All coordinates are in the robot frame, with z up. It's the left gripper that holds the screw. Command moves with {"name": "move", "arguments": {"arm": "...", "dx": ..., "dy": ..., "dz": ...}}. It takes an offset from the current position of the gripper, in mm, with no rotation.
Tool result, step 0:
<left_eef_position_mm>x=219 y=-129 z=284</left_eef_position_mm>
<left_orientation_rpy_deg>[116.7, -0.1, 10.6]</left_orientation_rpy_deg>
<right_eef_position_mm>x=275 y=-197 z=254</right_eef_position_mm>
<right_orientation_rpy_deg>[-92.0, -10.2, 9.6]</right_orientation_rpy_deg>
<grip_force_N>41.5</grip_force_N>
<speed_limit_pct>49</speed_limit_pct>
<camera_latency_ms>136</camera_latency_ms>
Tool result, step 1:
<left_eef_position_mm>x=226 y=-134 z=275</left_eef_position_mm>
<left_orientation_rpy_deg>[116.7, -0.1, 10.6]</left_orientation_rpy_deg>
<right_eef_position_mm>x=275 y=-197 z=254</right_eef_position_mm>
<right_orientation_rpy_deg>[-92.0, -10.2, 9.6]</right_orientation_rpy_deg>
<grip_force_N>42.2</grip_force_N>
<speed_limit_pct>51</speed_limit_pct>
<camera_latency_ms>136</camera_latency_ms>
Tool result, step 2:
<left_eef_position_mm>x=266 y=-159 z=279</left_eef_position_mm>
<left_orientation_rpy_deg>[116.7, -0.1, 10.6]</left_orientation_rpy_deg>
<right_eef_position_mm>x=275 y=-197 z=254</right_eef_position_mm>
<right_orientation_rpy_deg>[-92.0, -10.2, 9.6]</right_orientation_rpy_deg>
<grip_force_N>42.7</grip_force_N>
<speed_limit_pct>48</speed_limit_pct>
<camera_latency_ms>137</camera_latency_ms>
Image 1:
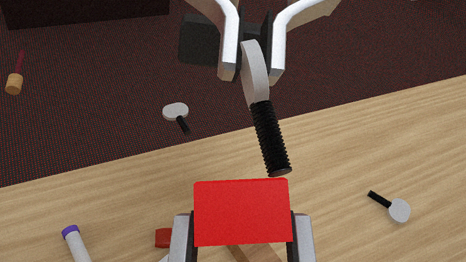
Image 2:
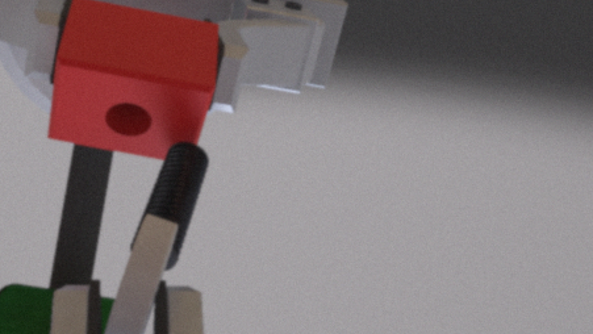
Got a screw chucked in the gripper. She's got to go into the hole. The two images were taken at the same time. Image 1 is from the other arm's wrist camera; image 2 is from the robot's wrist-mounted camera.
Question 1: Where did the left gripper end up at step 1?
x=226 y=-134 z=275
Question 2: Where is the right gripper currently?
x=275 y=-197 z=254
